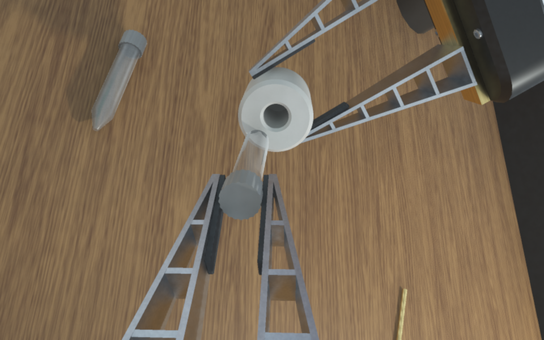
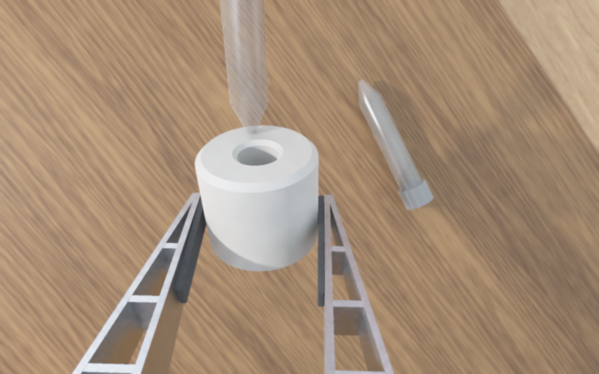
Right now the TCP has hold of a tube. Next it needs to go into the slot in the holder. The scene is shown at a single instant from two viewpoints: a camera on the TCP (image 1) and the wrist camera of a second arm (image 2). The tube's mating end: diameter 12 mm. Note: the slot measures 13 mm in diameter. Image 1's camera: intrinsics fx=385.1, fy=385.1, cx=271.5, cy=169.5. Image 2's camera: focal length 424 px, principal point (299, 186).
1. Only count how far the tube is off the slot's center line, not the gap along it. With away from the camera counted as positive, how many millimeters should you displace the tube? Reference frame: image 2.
-12.4 mm

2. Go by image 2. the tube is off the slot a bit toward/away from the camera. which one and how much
away, 12.4 mm

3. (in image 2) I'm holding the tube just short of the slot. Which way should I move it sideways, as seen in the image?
Right.

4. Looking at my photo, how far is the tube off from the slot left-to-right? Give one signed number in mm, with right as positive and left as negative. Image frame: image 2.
-1.4 mm

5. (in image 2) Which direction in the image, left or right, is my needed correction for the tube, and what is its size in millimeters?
Right, 1.4 mm
